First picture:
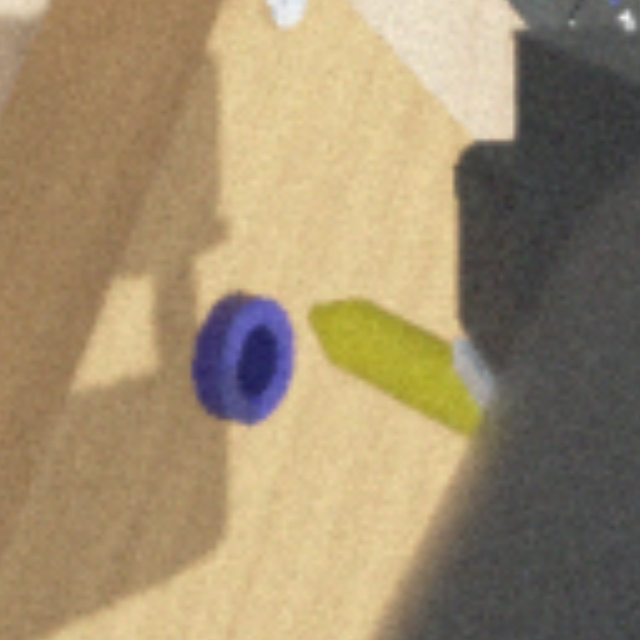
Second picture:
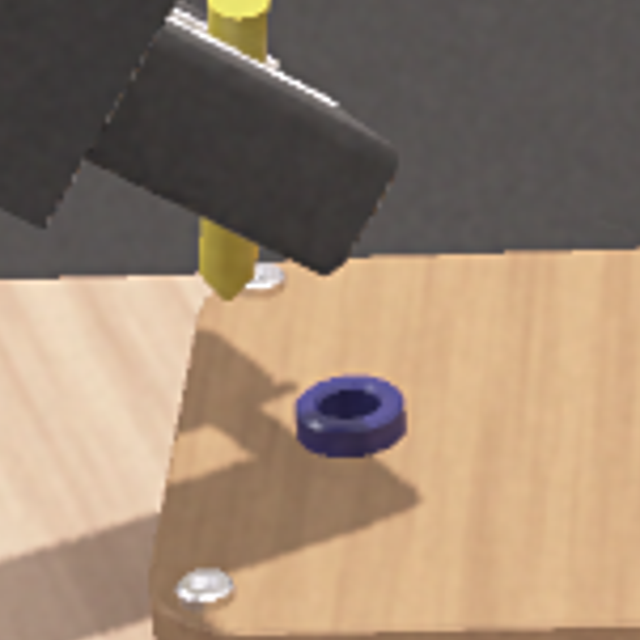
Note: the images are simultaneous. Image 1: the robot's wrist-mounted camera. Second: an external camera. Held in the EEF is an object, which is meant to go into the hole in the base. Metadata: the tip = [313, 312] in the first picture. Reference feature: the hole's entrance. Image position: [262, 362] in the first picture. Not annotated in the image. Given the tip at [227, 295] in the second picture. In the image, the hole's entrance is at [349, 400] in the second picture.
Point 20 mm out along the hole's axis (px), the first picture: [495, 419]
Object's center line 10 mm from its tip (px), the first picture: [434, 377]
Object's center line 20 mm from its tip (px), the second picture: [233, 123]
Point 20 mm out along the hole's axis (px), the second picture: [331, 201]
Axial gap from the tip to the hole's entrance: 10.0 mm
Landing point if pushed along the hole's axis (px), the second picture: [236, 393]
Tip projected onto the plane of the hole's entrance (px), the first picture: [201, 288]
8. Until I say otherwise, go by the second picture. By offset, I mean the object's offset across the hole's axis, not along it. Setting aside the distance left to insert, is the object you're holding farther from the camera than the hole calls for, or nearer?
Farther
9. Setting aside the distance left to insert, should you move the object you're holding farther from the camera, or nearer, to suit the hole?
Nearer
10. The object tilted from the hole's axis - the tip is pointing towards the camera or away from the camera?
Away
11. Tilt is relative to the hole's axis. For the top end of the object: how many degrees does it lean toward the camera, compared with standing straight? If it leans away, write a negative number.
+14°
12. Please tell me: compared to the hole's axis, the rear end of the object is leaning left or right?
Right
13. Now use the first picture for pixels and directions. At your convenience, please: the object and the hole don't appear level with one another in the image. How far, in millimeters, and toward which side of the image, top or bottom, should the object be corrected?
Toward the bottom, 4.3 mm
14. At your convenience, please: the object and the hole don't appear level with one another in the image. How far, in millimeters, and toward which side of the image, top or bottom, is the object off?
Toward the top, 4.3 mm
